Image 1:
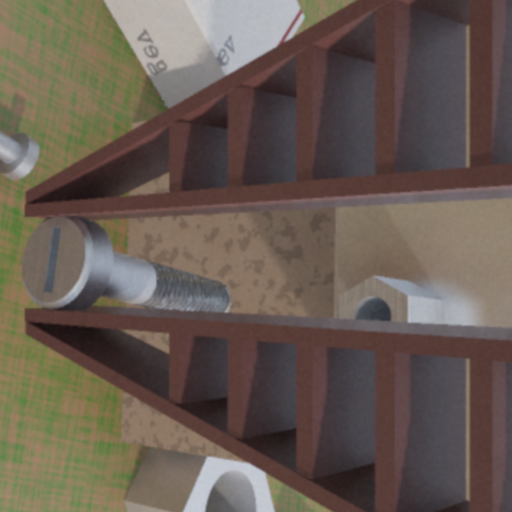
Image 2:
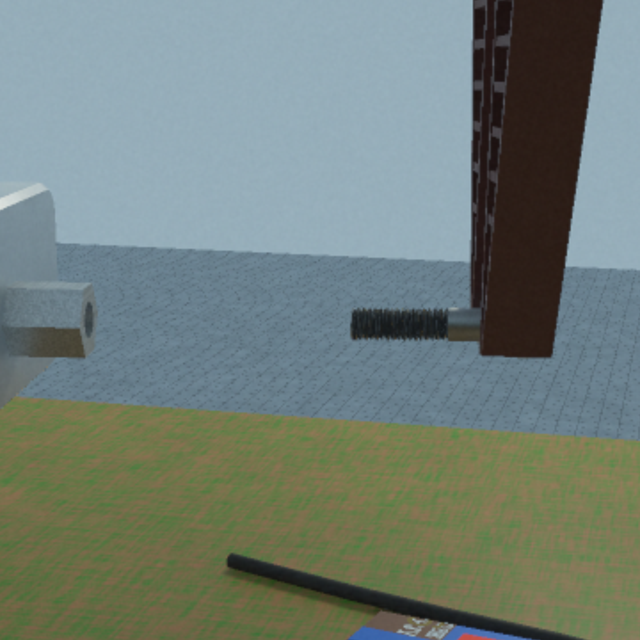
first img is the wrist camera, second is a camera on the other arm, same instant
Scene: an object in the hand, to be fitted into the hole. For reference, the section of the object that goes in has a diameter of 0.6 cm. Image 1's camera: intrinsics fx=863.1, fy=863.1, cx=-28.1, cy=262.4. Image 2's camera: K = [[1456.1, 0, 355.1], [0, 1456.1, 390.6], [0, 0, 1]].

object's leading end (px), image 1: (213, 301)
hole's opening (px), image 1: (372, 315)
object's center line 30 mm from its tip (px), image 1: (69, 263)
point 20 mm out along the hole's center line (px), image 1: (311, 309)
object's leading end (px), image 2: (352, 323)
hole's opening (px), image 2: (89, 320)
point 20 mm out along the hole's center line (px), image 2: (201, 322)
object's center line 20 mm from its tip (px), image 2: (466, 324)
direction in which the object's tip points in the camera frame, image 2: [-0.99, -0.01, 0.14]
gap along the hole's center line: 46.4 mm
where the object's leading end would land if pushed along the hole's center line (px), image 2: (89, 318)
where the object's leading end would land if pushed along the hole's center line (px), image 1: (373, 316)
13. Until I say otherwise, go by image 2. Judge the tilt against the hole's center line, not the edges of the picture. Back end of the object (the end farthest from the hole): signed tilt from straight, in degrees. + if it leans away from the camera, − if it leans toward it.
-6°
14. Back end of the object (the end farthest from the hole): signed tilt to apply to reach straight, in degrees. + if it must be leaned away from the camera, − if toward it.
6°
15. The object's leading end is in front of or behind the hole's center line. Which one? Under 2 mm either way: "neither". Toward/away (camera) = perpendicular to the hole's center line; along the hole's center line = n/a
neither
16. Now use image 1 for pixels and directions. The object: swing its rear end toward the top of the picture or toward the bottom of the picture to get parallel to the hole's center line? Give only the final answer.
down
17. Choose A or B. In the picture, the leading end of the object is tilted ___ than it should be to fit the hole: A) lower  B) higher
A
